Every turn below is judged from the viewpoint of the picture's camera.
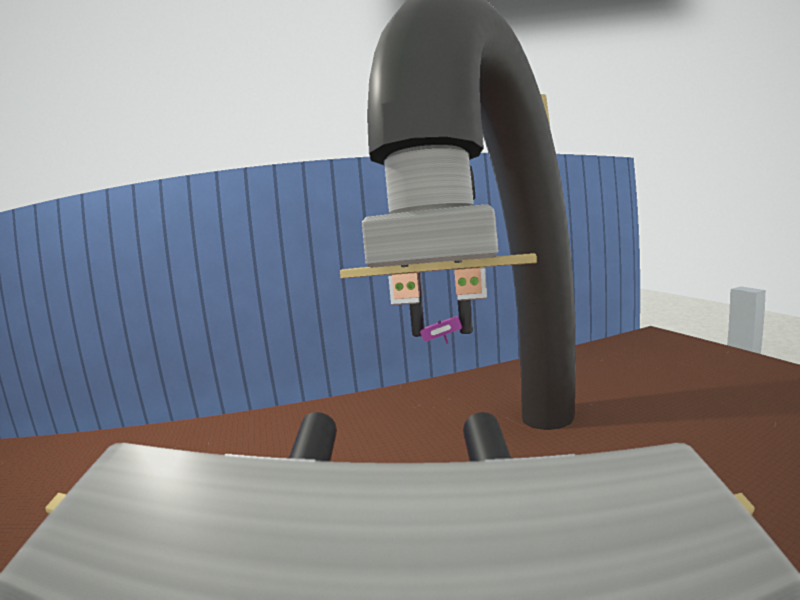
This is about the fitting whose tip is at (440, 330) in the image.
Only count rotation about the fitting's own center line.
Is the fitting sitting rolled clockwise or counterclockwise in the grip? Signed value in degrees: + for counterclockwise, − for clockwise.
16

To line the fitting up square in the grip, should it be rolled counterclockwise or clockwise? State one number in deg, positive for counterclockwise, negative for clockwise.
-16
